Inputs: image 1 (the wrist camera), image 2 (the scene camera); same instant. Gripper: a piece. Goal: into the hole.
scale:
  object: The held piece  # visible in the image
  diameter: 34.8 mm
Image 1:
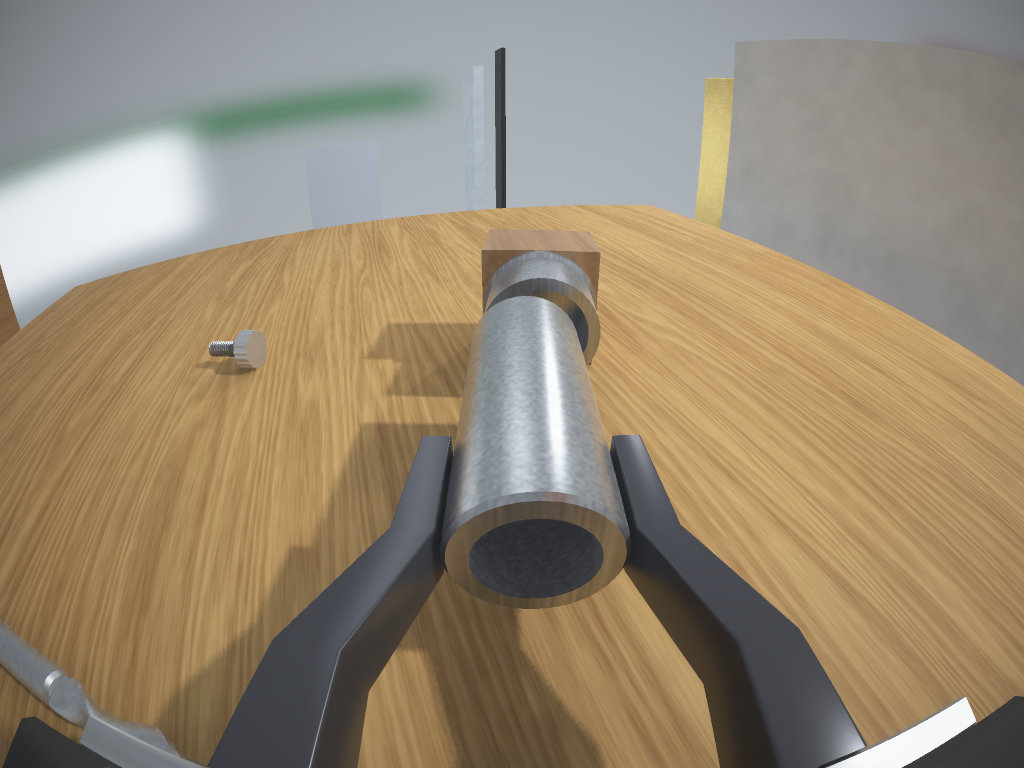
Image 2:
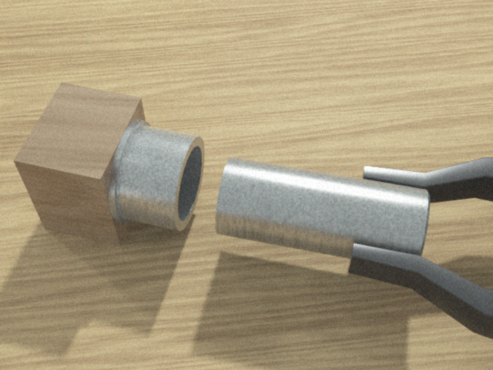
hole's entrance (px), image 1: (541, 334)
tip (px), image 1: (525, 345)
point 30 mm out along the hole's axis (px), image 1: (542, 376)
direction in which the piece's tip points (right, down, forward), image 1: [0.00, -0.52, 0.85]
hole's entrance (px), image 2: (190, 183)
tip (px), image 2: (224, 195)
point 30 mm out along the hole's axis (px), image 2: (254, 196)
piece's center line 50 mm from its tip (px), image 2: (337, 215)
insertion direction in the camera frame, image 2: [-0.97, -0.20, 0.16]
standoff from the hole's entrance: 18.1 mm
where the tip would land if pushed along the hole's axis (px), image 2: (185, 187)
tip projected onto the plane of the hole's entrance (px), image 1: (525, 323)
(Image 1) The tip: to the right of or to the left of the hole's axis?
left
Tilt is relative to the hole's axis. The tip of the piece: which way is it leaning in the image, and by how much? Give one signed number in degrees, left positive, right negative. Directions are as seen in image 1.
2°
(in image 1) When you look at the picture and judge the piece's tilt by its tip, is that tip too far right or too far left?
The tip is too far left.
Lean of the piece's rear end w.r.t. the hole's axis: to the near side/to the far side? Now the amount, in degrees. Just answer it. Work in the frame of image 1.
0 deg
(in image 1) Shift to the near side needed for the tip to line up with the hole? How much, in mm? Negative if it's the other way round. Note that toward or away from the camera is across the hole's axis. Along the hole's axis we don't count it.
-4.7
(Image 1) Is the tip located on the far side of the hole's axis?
no
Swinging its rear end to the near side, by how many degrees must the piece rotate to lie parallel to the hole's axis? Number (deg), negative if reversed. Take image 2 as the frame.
1
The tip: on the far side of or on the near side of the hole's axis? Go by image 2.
near side
